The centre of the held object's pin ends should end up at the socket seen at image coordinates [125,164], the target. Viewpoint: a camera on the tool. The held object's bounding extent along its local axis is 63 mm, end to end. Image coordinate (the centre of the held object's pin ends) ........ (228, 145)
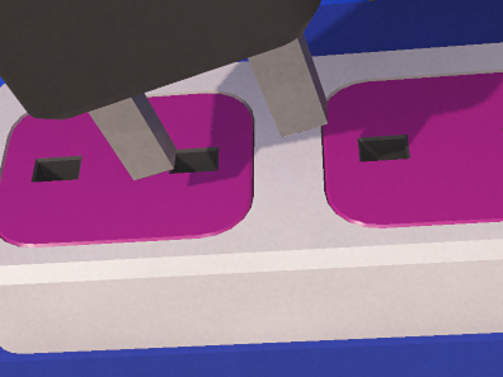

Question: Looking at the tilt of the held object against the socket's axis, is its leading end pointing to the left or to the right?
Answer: Right
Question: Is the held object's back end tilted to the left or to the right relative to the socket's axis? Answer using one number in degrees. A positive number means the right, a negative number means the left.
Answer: -16
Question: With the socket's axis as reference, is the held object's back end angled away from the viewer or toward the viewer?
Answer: Away
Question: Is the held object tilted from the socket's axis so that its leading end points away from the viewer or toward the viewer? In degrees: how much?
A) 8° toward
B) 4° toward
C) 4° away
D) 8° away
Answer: B
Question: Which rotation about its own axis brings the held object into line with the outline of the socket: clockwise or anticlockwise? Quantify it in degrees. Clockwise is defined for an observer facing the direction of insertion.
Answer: Anticlockwise, 2°
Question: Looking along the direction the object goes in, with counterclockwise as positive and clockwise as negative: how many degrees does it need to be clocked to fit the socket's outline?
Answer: 2°
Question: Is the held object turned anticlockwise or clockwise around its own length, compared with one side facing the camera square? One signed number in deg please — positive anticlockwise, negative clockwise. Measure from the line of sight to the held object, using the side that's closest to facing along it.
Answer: -21
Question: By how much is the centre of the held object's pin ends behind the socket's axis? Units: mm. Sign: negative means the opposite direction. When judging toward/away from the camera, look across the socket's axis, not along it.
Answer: -14.0
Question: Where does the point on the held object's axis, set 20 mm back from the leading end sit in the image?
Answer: (160, 10)
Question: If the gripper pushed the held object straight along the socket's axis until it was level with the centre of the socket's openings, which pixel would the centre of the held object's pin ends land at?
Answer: (236, 207)
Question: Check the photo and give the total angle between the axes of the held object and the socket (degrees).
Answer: 17°
